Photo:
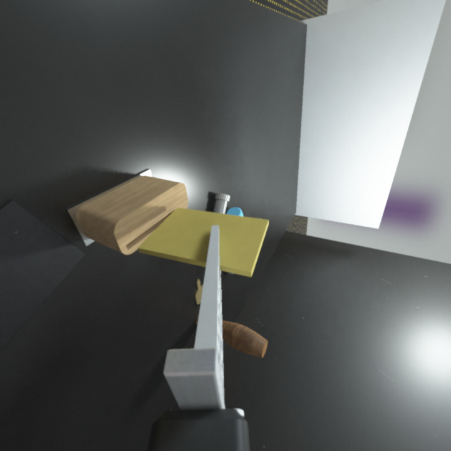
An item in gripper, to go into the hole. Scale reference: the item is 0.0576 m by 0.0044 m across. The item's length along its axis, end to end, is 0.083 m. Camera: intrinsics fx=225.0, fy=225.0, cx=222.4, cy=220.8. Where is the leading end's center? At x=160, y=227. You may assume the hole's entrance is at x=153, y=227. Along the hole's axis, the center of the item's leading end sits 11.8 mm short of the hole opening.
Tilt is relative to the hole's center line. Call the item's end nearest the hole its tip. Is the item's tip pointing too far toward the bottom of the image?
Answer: Yes

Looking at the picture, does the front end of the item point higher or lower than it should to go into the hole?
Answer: lower

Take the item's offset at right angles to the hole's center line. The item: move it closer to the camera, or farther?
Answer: Farther

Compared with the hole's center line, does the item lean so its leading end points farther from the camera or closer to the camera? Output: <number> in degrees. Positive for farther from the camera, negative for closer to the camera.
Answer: -7

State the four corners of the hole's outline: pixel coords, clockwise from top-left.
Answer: x=125, y=245, x=174, y=209, x=175, y=213, x=127, y=250

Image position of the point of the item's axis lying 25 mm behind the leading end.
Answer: x=187, y=232

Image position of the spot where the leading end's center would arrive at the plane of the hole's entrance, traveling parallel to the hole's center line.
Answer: x=149, y=223

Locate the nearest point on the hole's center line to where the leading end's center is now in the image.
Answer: x=163, y=231
